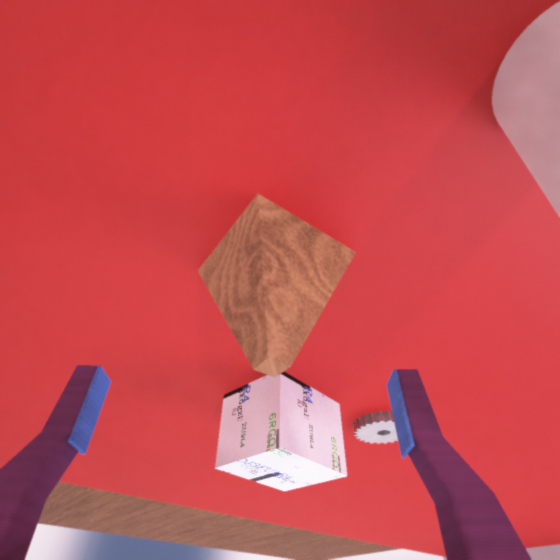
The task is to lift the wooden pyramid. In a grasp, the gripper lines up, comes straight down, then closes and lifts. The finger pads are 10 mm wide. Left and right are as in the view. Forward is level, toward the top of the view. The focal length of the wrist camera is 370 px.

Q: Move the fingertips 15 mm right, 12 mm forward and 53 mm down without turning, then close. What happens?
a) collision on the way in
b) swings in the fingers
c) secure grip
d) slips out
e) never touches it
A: d

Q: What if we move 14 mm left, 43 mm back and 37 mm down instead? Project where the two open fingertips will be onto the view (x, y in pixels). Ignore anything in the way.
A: [133, 351] and [327, 353]

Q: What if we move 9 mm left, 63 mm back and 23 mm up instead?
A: [118, 500] and [347, 502]
